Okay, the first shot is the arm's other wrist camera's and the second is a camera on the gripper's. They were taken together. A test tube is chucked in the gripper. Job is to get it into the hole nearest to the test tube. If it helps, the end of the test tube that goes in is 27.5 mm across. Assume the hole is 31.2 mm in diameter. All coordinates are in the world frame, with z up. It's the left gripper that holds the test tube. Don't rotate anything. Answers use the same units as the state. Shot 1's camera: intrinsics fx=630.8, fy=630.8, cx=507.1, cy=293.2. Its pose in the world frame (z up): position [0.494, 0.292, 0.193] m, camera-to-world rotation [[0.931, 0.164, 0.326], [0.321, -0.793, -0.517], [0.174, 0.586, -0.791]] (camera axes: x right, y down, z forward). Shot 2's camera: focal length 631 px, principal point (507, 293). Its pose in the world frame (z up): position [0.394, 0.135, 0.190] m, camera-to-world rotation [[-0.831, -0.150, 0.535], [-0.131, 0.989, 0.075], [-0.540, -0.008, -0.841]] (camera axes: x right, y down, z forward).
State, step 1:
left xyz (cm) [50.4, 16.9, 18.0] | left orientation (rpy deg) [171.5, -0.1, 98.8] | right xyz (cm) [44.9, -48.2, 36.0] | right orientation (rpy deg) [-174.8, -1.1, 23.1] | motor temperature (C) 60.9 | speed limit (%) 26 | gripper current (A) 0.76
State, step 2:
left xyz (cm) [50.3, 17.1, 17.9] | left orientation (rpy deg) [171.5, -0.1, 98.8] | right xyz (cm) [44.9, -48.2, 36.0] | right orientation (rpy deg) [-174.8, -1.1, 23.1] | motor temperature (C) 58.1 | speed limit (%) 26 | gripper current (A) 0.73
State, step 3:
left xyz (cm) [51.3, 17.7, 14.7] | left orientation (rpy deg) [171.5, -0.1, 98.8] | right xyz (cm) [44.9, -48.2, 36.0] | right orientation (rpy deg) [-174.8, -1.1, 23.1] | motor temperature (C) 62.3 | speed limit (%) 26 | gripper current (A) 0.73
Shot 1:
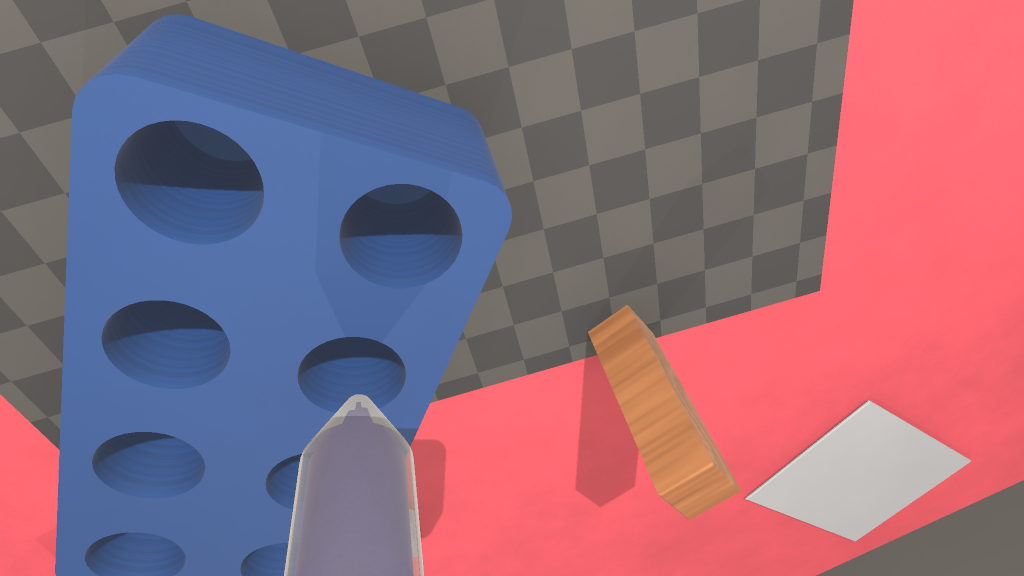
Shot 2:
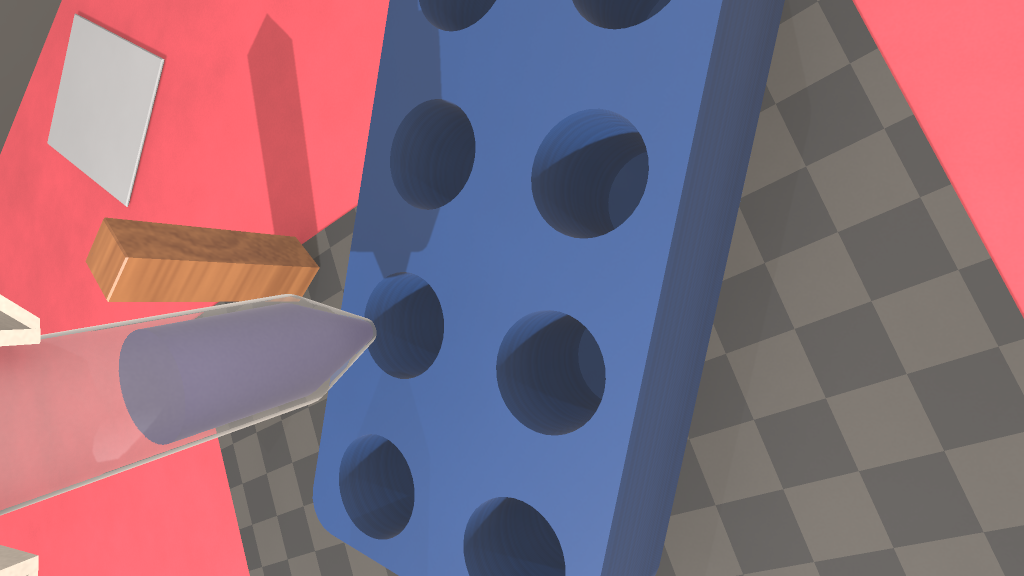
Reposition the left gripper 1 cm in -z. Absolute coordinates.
[51.3, 17.7, 13.7]
